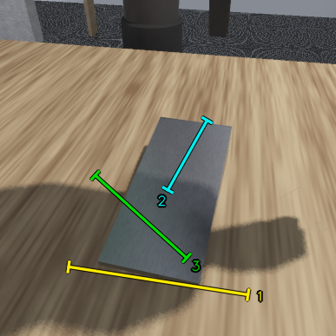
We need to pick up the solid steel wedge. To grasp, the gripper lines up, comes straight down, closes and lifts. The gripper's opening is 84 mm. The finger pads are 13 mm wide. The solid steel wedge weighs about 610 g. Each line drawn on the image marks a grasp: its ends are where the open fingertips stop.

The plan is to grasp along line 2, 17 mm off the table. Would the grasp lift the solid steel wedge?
No
